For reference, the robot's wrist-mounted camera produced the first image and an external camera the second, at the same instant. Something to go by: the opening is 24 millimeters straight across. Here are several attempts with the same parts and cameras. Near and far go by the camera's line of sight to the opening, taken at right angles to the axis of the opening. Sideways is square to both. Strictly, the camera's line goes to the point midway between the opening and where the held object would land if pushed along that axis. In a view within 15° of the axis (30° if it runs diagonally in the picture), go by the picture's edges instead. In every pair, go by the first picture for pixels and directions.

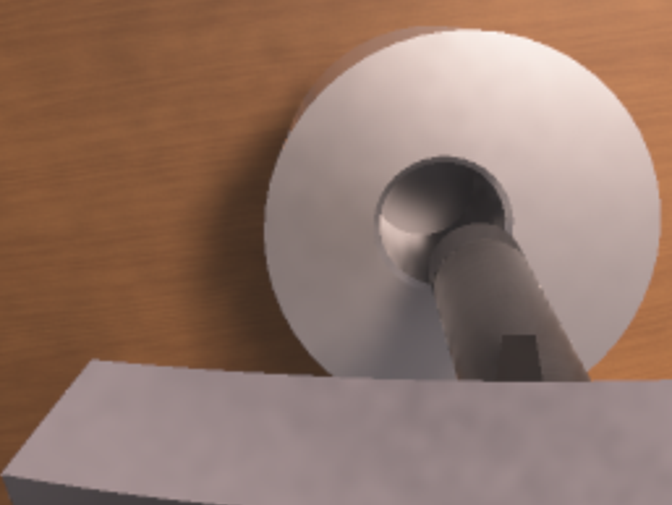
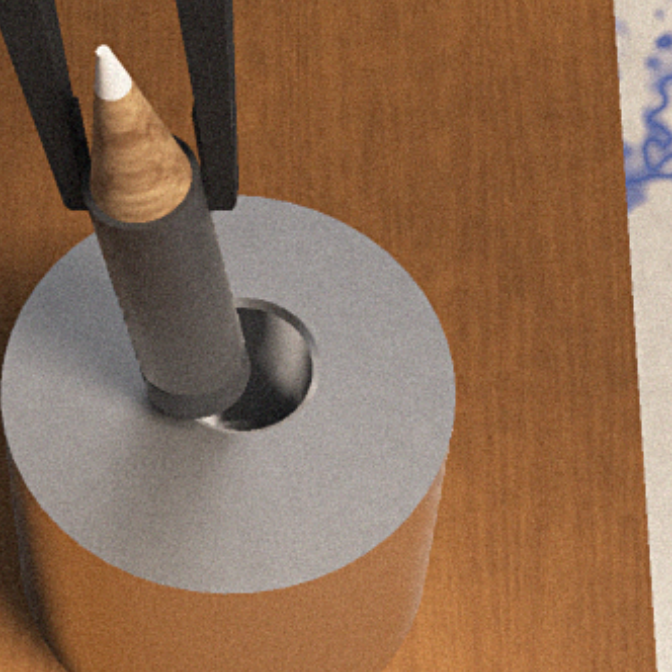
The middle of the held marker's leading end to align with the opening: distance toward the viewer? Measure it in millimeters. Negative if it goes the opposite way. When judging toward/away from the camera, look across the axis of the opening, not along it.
9
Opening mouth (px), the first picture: (444, 225)

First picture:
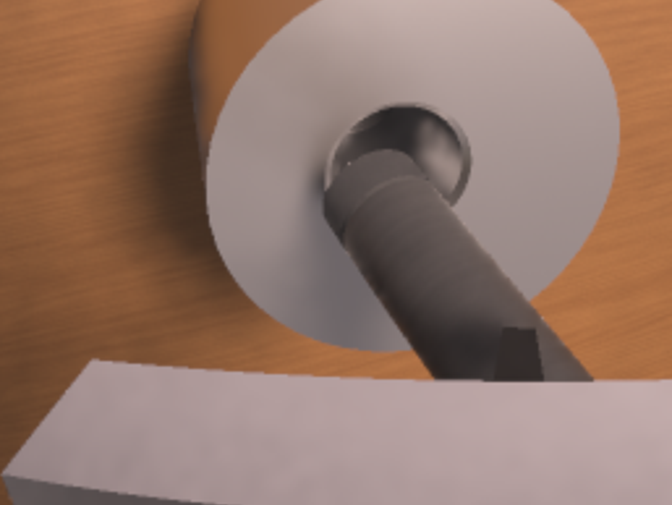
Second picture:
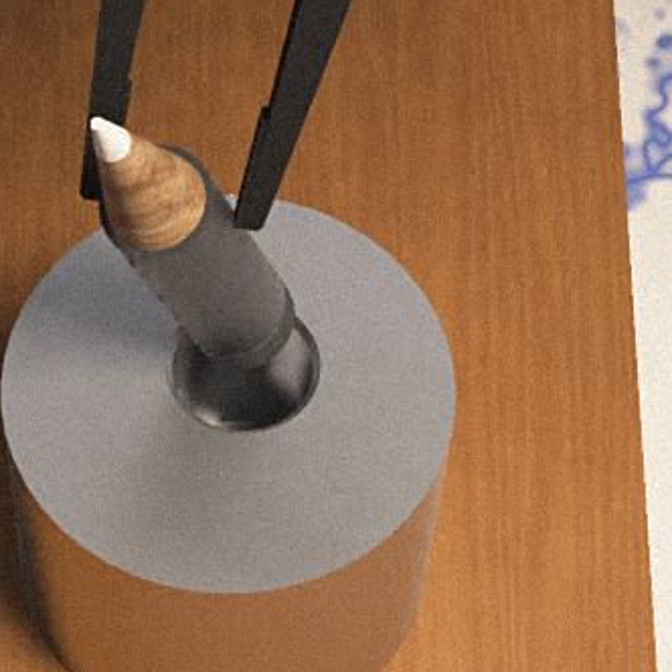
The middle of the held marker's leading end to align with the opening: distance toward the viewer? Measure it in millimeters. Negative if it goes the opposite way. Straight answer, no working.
-2
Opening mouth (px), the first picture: (399, 172)

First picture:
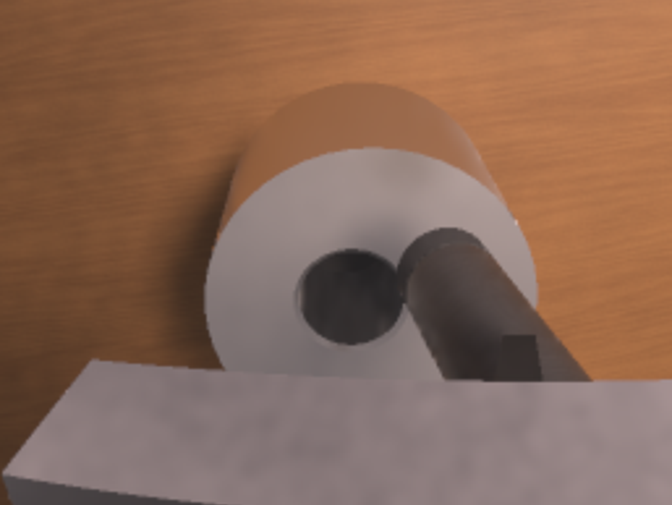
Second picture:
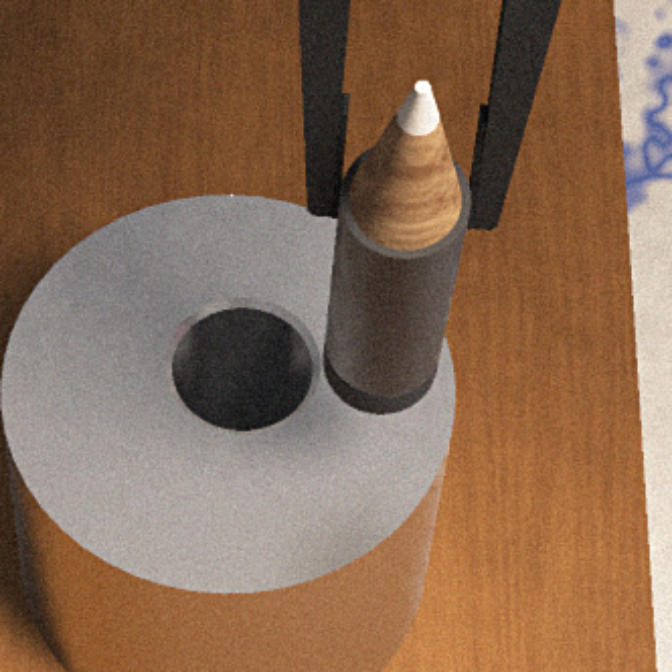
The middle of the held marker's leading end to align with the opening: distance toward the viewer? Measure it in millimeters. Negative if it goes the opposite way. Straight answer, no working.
-20
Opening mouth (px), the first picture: (351, 302)
